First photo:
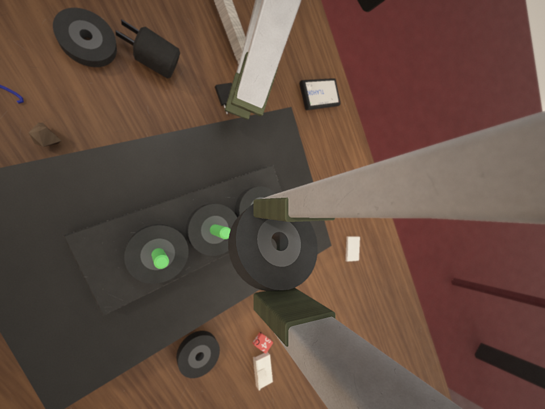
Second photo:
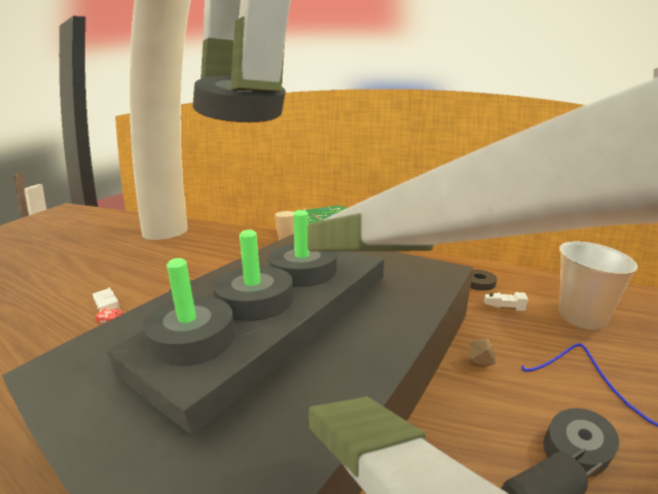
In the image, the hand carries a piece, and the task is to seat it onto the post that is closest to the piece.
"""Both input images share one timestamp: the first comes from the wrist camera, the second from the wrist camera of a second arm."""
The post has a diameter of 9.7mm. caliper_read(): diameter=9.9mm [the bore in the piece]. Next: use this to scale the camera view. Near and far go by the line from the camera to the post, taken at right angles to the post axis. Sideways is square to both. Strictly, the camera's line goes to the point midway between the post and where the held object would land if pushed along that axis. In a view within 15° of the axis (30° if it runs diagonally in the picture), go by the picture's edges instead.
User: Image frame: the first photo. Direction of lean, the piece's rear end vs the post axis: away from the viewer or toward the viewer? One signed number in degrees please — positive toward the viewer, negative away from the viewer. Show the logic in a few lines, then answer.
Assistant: Leading end at (268, 246)
10 mm back along its center line: (277, 242)
If it were straight, that would be at (278, 249)
The difference has a component of 2.0 px toward the viewer
At about 1.65 px/mm, that's 2.0 / 1.65 = 1.2 mm
Its rear end leans asin(1.2 / 10) = 7° that way, so its leading end points away from the viewer
=> 7

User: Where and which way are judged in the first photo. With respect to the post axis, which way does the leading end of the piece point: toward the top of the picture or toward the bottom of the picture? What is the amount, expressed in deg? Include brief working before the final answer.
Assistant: Leading end at (268, 246)
10 mm back along its center line: (277, 242)
If it were straight, that would be at (278, 249)
The difference has a component of 6.1 px toward the top of the picture
At about 1.96 px/mm, that's 6.1 / 1.96 = 3.1 mm
Its rear end leans asin(3.1 / 10) = 18° that way, so its leading end points toward the bottom of the picture
=> down, 18°

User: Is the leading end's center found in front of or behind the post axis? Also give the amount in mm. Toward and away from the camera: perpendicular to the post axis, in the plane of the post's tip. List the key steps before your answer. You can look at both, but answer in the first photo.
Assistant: The first photo: leading end at (268, 246), post at (226, 233)
The second photo: leading end at (237, 108), post at (247, 231)
Let g be the gap along the axis, d the offset away from the first photo's camera, and s the offset downward in the first photo
s ≈ -0.5 mm
In the first photo it looks 24.3 mm out along the axis: 0.34 g + 0.94 d = 24.3
In the second photo it looks 64.3 mm out along the axis: 0.96 g - 0.02 d + 0.29 s = 64.3
Solving: g = 67.2 mm, d = 1.6 mm
=> behind, 1.6 mm
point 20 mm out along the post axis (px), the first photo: (235, 236)
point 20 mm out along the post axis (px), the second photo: (245, 196)
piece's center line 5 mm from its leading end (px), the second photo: (238, 99)
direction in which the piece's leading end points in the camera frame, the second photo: [-0.21, 0.79, 0.58]
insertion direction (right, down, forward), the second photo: [0.01, 0.93, 0.36]
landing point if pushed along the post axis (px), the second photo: (244, 232)
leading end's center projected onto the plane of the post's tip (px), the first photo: (228, 233)
